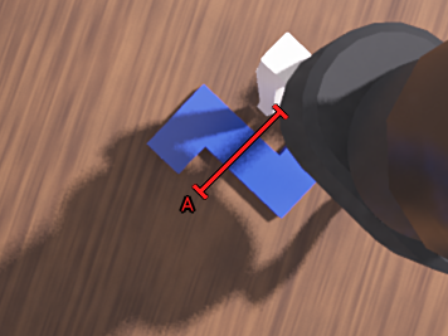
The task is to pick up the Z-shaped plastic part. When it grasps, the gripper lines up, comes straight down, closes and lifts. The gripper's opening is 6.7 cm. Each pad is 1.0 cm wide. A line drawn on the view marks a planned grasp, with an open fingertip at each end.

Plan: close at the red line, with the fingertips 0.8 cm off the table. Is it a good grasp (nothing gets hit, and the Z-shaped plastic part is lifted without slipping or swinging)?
Yes.
